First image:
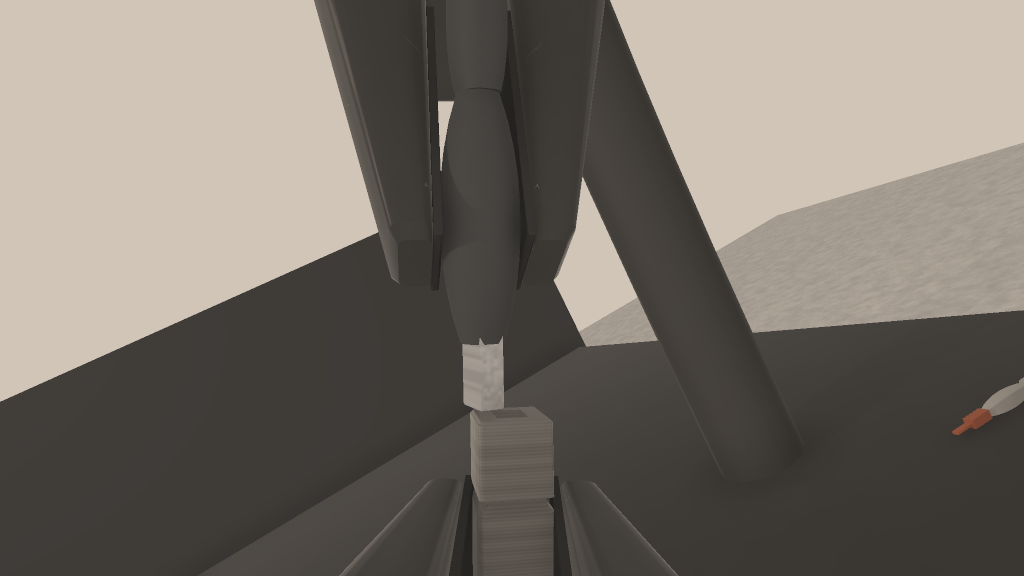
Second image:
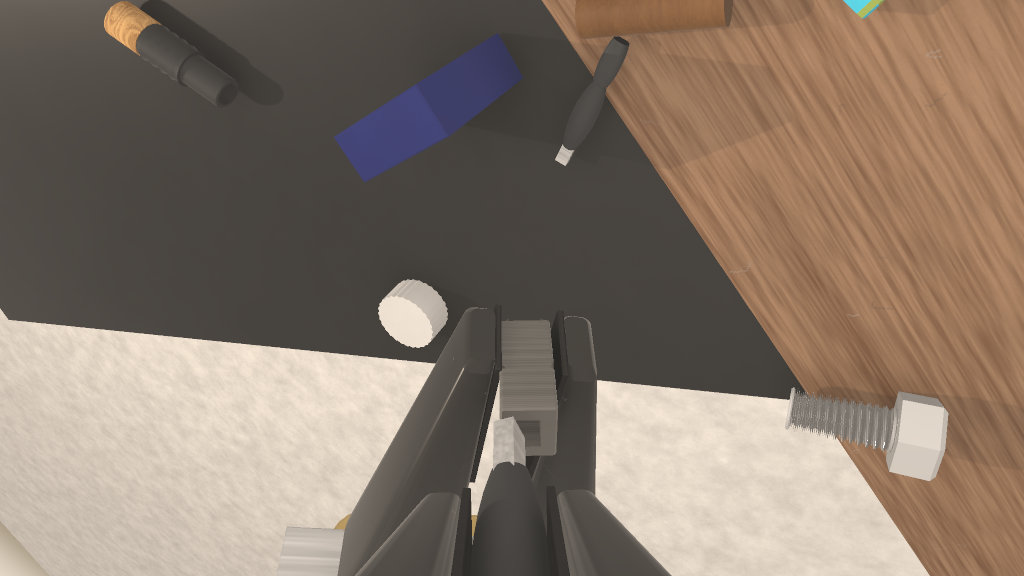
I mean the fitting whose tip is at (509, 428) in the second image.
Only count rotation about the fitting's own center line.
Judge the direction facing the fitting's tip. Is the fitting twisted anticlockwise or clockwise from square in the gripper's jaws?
Clockwise
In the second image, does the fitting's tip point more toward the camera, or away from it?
Away
